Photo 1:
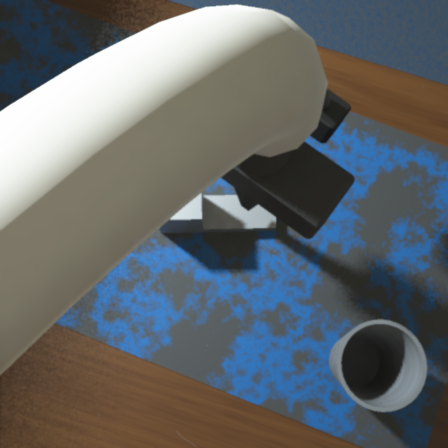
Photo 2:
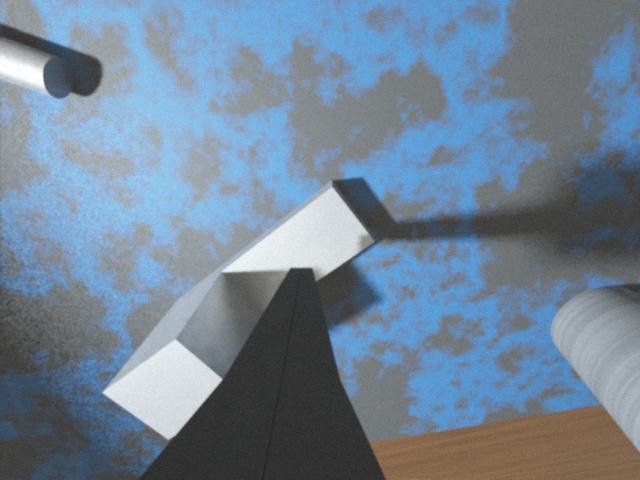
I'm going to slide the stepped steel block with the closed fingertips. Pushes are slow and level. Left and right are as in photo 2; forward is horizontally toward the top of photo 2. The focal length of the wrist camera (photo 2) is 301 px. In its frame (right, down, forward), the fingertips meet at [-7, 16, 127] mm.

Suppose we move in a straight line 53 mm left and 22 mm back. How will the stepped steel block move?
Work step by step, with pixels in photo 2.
The push goes from [302, 276] to [186, 319].
In photo 2, it goes mostly left.
The center of mass is at [230, 311]. Projected to the push's height, it's at [219, 335].
The push's line passes above the center of mass.
Pushing left, above the center of mass, turns it counterclockwise.
Answer: It slides, and turns counterclockwise by about 15° (seen from above).
